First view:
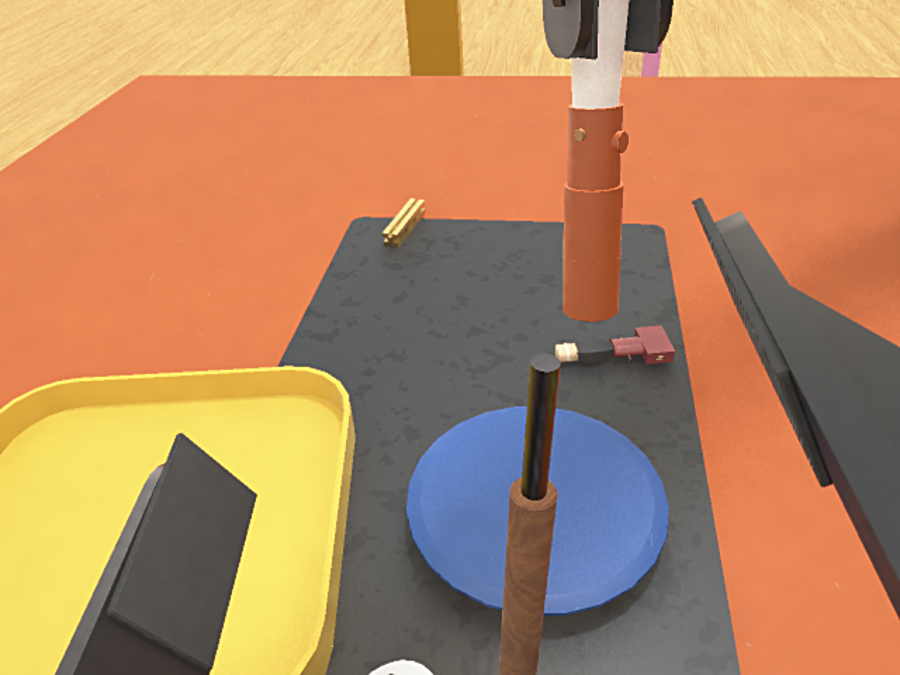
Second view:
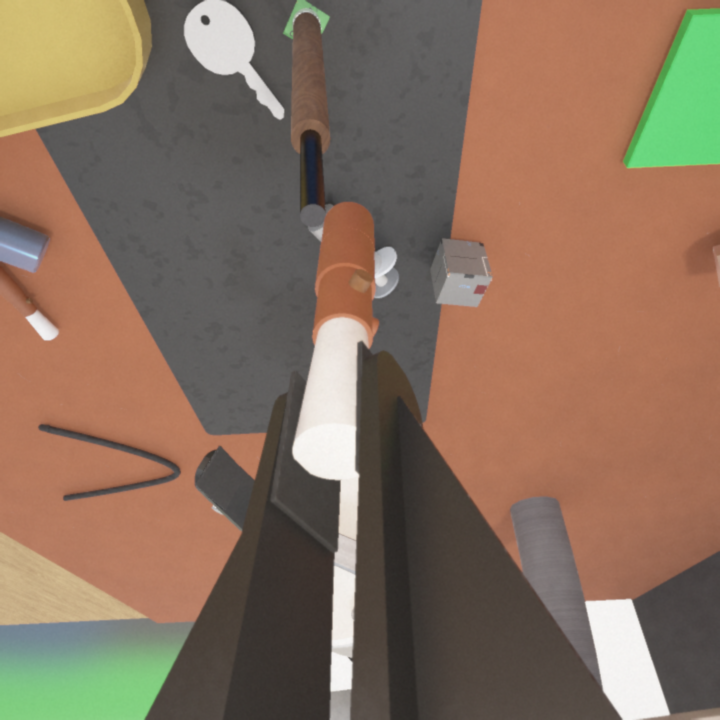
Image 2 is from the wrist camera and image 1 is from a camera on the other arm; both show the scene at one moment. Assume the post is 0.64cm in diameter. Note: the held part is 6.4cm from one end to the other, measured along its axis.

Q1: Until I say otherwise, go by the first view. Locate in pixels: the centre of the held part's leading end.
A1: (590, 311)
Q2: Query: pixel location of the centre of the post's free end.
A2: (545, 362)
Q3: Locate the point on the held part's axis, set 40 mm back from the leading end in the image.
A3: (595, 109)
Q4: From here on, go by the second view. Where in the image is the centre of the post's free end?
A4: (313, 215)
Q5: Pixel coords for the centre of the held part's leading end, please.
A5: (348, 225)
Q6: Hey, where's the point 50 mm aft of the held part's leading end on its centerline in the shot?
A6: (340, 376)
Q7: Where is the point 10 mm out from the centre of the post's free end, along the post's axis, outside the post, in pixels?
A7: (313, 240)
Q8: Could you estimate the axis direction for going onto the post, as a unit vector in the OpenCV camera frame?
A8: [-0.08, -0.76, 0.65]
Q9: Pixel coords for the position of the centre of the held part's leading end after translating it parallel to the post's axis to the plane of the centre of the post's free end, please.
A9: (345, 198)
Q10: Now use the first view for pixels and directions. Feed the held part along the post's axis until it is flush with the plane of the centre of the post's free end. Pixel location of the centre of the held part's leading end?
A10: (584, 354)
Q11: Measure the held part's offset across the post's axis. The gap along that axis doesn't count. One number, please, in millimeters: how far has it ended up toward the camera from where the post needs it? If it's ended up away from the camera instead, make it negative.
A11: -4.5 mm
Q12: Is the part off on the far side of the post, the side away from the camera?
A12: Yes
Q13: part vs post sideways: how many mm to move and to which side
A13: 8.0 mm, left
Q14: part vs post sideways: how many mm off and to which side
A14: 8.0 mm, right
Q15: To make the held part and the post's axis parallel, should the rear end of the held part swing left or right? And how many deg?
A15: right, 5.0°
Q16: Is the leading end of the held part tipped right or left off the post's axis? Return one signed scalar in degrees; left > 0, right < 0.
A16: -5.0
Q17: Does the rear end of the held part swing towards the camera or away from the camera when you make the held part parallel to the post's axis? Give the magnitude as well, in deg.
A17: towards, 8.7°
